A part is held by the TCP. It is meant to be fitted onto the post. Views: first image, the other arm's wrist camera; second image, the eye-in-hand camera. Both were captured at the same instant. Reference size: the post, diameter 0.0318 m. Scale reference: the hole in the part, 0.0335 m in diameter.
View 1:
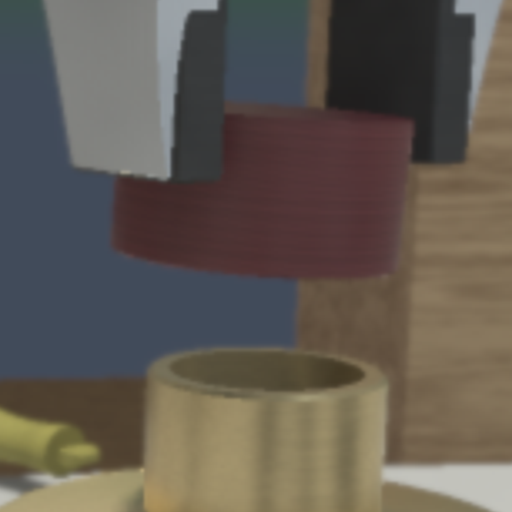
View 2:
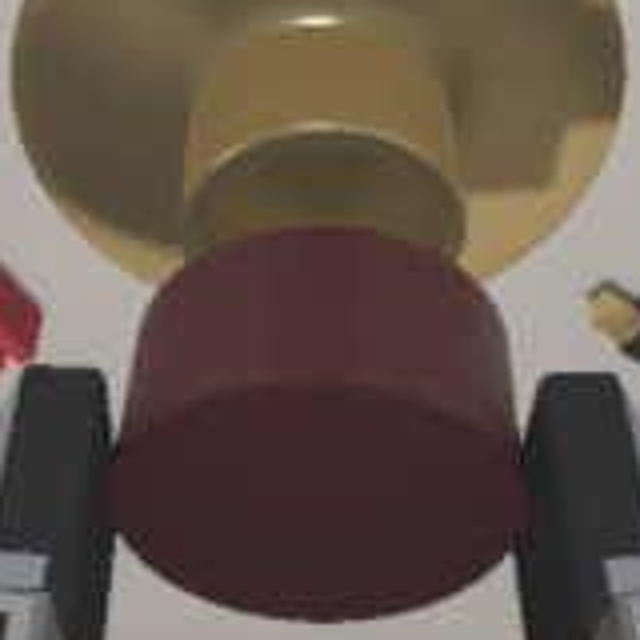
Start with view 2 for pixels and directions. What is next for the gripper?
Swing the part's rear end 3° to the right, pivoting on its leading end. Shift the part 3.7 mm nearer to the camera. Then push it straight on.
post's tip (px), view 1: [266, 369]
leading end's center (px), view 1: [252, 257]
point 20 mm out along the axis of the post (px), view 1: [272, 220]
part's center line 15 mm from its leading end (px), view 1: [263, 144]
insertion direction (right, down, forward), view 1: [-0.01, 0.98, 0.21]
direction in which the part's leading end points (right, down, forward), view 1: [-0.07, 0.98, 0.20]
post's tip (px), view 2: [324, 240]
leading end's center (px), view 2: [322, 364]
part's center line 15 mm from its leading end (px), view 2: [318, 480]
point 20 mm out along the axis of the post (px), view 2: [328, 381]
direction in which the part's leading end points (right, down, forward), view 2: [0.06, -0.56, 0.82]
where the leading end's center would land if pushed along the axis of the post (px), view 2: [320, 265]
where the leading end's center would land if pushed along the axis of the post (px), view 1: [248, 364]
